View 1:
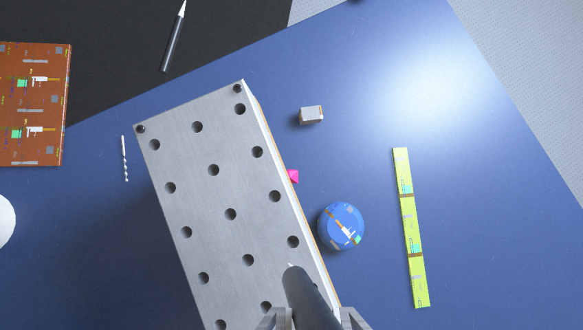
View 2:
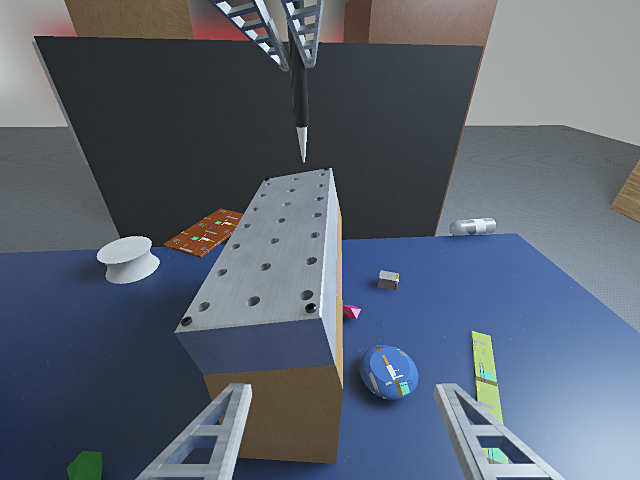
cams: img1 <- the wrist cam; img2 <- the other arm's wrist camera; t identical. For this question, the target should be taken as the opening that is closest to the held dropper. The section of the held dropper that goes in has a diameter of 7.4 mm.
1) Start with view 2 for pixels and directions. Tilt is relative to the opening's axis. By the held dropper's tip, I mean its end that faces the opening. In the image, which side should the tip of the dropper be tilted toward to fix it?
Right
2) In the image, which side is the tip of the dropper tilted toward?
Left
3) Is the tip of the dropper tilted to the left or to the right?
The tip is tilted to the left.
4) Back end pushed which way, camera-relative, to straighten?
Away from the camera.
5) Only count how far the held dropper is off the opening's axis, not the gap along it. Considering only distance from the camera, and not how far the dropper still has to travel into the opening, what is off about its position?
It is too close to the camera
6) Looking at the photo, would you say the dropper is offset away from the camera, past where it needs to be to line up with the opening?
No
